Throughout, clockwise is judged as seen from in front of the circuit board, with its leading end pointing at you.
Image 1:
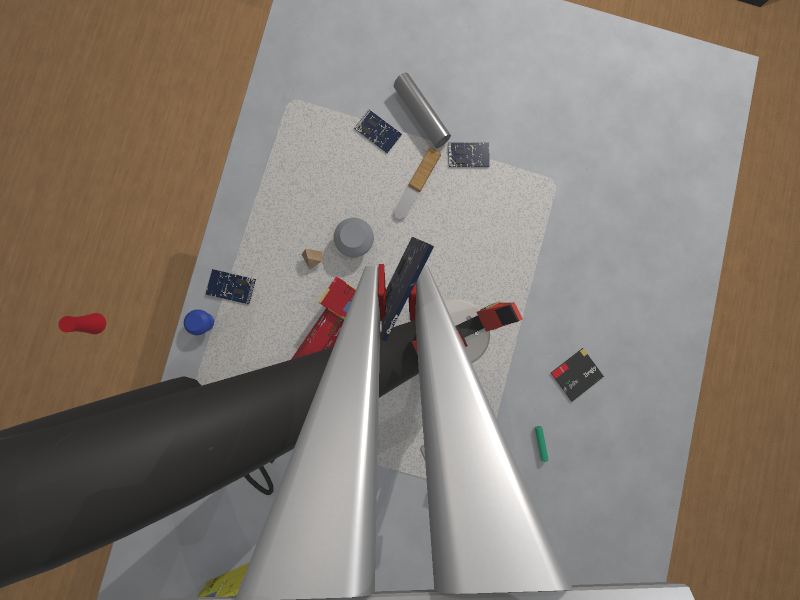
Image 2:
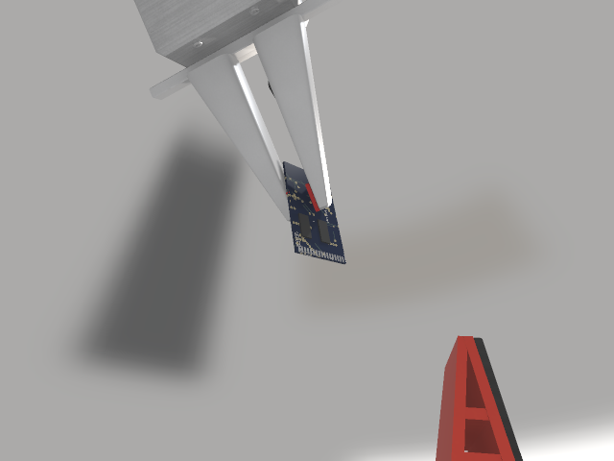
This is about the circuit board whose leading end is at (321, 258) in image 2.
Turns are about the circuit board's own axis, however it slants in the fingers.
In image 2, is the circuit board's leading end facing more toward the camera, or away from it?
toward
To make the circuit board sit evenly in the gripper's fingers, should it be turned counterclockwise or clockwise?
clockwise
